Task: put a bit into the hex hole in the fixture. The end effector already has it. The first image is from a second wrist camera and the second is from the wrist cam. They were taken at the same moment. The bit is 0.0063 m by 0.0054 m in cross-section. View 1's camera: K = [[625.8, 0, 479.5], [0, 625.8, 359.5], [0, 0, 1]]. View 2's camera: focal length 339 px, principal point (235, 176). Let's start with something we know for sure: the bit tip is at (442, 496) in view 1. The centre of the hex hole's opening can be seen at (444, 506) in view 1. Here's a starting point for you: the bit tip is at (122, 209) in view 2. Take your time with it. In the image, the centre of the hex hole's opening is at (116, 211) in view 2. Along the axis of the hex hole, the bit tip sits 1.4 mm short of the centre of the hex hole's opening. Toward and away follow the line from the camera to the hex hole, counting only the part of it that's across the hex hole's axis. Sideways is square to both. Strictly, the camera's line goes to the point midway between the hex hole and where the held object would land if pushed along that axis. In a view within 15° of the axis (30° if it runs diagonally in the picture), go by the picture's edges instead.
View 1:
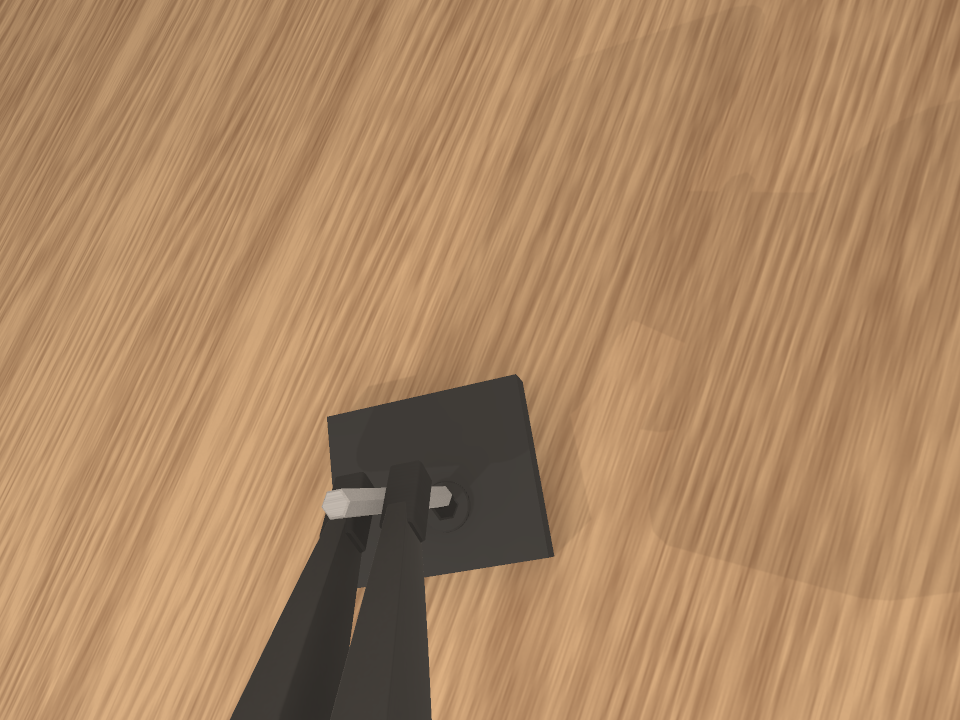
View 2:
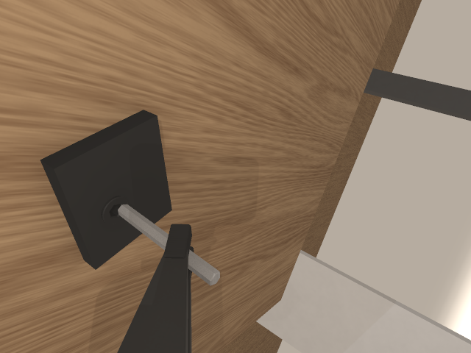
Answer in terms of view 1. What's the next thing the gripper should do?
Tilt the bit's back end 4 degrees toward the top of the picture, pivoting on its tip. Move the bit 3 mm toward the bottom of the picture and 1 mm to the near side. Then push it straight in.
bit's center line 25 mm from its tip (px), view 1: (408, 499)
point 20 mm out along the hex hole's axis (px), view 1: (420, 503)
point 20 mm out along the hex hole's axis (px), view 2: (144, 229)
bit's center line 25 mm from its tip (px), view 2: (155, 234)
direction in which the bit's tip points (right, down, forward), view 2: [-0.76, -0.38, 0.53]
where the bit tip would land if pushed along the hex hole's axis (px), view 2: (120, 208)
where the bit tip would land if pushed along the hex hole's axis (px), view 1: (444, 496)

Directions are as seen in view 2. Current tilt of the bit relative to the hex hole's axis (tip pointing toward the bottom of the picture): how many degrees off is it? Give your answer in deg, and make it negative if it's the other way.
-3

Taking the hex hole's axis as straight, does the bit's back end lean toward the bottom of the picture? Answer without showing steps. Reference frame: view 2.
yes
